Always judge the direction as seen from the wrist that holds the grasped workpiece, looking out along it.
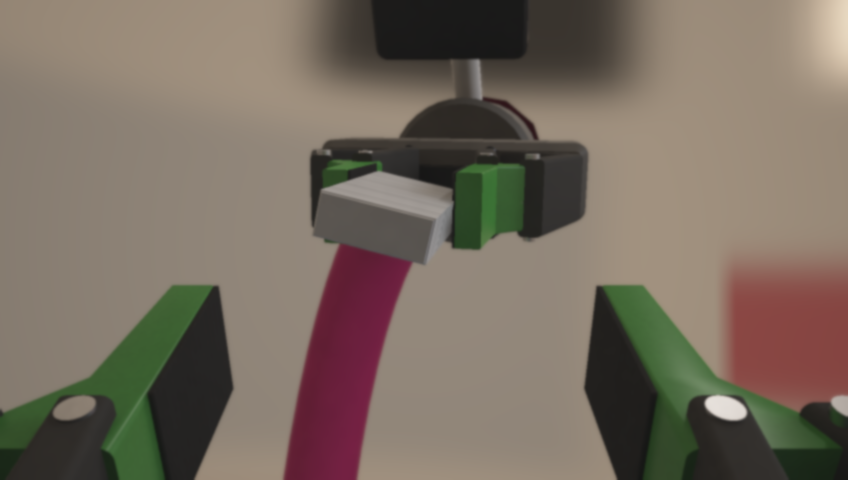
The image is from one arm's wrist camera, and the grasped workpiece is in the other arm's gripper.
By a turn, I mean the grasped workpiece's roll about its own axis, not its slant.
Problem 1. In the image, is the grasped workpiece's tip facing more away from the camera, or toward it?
toward
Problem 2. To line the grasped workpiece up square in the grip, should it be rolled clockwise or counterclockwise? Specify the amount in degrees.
12° clockwise
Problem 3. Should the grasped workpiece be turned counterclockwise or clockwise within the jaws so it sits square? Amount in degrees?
12° clockwise
